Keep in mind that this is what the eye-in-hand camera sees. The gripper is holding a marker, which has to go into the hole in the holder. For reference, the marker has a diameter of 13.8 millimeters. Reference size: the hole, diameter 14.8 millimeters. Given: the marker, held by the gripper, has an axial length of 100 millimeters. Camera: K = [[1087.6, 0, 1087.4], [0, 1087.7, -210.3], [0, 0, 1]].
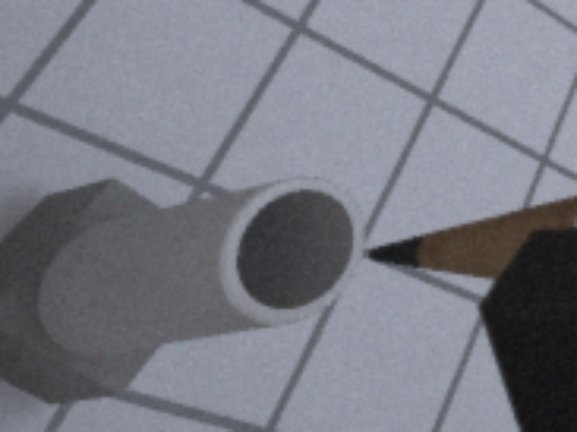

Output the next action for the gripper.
Swing the marker's back end 7.1 deg up in the image and 19.9 deg towards the camera, pivoting on its leading end. Move the marker 2.5 mm up in the image and 4.2 mm away from the camera. Then guide it straight in.
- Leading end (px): (372, 254)
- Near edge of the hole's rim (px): (236, 259)
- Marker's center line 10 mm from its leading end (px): (451, 249)
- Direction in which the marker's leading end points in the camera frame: [-1.00, 0.08, 0.05]
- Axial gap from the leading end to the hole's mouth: 20.9 mm
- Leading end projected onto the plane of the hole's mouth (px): (263, 274)
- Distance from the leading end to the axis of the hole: 4.9 mm
